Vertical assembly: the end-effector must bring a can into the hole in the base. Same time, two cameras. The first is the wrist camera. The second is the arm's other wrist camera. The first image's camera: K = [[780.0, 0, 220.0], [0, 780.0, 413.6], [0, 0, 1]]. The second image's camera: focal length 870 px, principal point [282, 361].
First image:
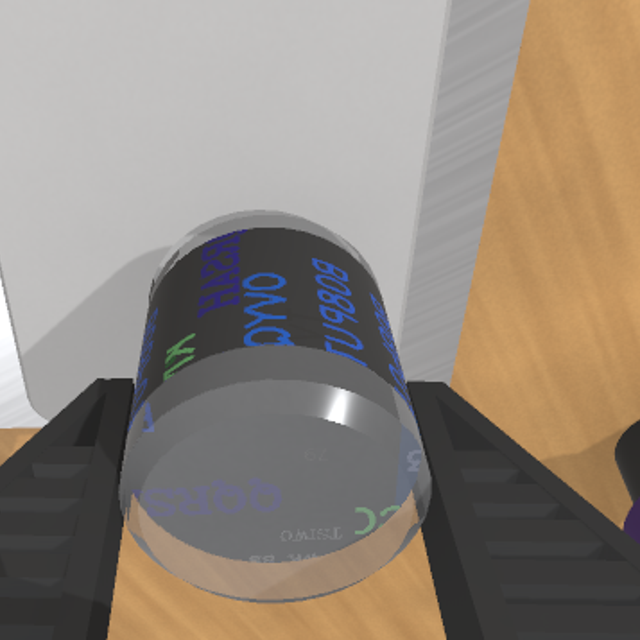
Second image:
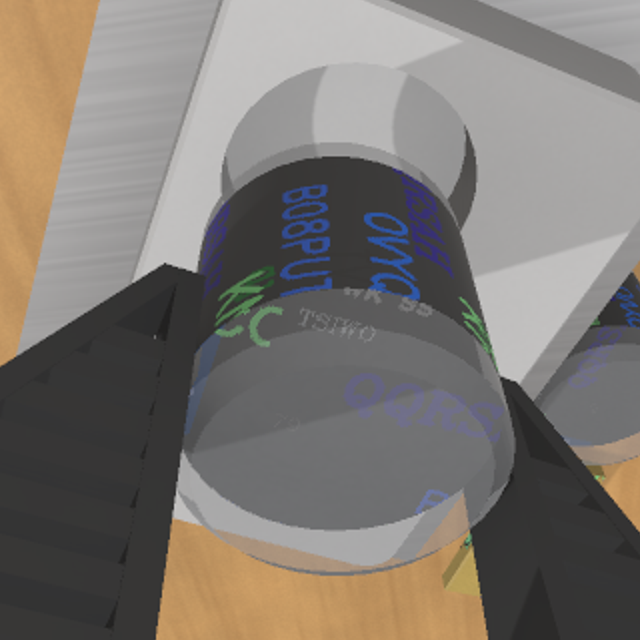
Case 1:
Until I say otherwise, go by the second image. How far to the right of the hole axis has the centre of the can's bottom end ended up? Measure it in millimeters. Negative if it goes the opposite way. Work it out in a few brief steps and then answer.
Leading end at [330, 253], hole at [348, 189]
Gap along the axis ≈ 8.0 mm
Pushed straight in, it lands at [328, 218]
Its miss has a component of 21.8 px to the left
Scale that way ≈ 8.33 px/mm
Offset = 21.8 / 8.33 = 2.6 mm
=> -2.6

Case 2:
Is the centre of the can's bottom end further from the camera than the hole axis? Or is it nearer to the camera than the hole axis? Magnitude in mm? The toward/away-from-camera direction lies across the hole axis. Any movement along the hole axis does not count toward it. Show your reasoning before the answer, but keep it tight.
The second image: leading end at [330, 253], hole at [348, 189]
The first image: leading end at [264, 315], hole at [257, 312]
Let g be the gap along the axis, d the offset away from the second image's camera, and s the offset to the right in the second image
s ≈ -2.6 mm
In the second image it looks 7.0 mm out along the axis: 0.48 g + 0.88 d + 0.02 s = 7.0
In the first image it looks 0.4 mm out along the axis: 0.53 g - 0.77 d + 0.35 s = 0.4
Solving: g = 7.9 mm, d = 3.7 mm
=> Further, 3.7 mm
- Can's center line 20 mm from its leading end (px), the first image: [269, 414]
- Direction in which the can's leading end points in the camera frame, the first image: [0.02, -0.63, 0.77]
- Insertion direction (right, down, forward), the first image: [0.02, -0.63, 0.77]
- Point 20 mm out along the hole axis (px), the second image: [356, 284]
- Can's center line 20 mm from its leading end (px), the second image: [335, 365]
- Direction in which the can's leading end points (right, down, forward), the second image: [0.02, -0.63, 0.77]
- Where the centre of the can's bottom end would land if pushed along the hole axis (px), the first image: [262, 283]
